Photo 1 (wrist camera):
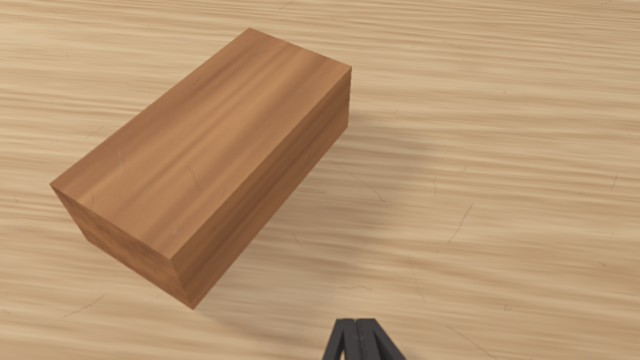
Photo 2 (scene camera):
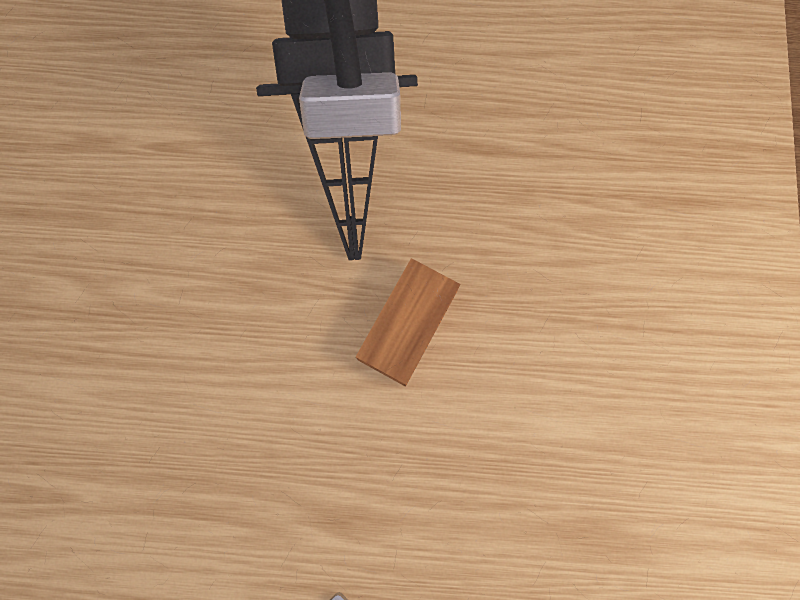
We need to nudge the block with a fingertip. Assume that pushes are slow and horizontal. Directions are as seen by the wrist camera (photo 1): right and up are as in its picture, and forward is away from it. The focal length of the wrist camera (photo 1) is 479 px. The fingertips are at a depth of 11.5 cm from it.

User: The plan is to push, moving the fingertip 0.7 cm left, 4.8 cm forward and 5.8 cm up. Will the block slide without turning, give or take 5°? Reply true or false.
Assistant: false

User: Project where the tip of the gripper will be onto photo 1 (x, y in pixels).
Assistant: [323, 113]

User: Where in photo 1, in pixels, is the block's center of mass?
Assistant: [224, 150]
